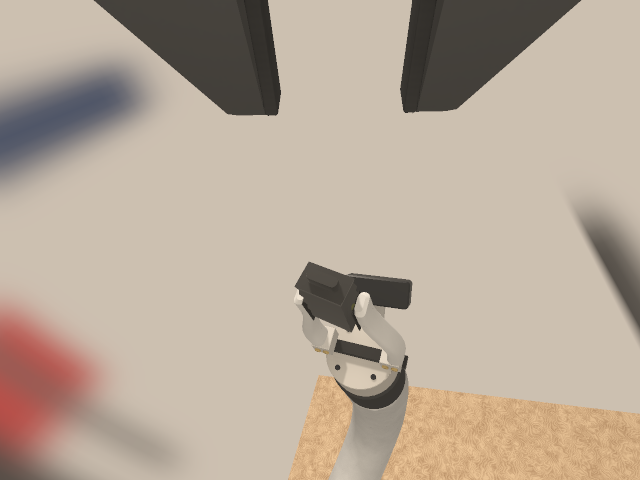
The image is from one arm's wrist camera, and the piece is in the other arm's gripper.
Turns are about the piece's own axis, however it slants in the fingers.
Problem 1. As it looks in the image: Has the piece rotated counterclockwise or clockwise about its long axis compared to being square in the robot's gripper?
Clockwise
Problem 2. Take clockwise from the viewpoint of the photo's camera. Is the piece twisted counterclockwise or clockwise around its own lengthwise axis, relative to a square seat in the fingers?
Clockwise
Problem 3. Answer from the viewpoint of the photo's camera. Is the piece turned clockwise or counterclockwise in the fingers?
Clockwise
